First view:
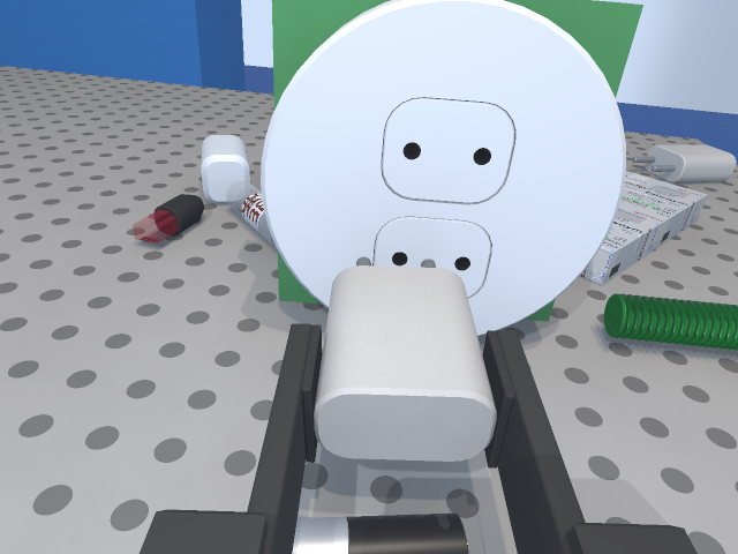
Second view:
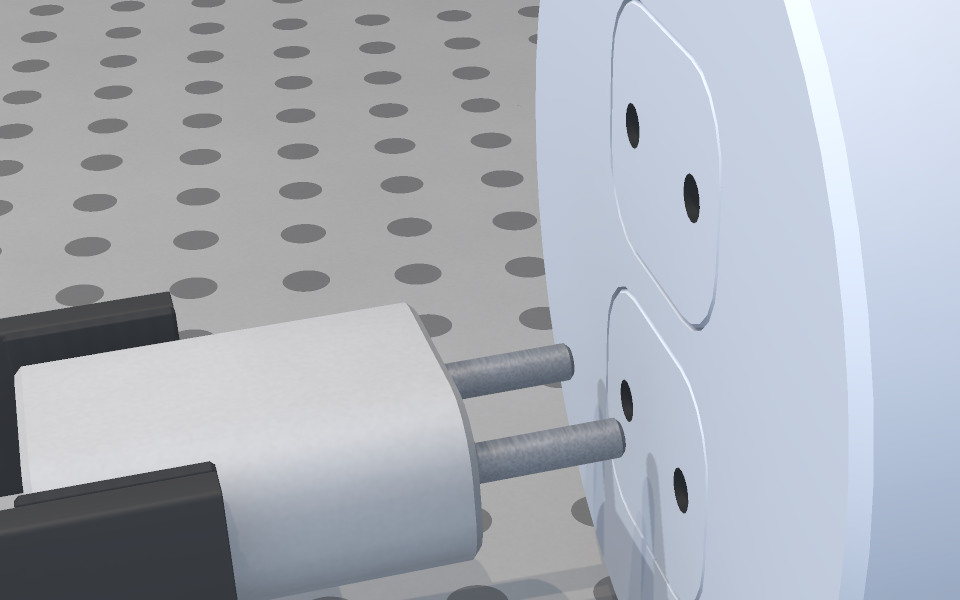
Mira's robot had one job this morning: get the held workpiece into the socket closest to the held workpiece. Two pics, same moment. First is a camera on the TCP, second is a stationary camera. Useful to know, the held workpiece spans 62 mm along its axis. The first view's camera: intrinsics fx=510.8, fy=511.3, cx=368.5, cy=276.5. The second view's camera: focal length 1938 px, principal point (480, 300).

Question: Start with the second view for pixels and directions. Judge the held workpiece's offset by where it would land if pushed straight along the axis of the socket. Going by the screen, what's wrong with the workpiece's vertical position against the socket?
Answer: It's high
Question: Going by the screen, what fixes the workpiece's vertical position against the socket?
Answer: Bring it lower
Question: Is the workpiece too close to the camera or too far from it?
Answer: Too far
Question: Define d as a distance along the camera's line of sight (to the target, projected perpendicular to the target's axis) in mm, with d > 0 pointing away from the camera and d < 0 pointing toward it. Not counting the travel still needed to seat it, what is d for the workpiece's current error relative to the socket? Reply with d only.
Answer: 9
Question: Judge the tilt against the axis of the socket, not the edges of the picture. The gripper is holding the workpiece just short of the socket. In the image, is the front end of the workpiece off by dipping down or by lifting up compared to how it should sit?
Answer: up
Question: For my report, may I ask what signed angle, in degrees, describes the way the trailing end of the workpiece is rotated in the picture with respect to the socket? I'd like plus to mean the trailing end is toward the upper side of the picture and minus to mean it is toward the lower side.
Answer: -3°
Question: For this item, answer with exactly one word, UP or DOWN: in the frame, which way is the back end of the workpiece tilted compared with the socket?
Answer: DOWN
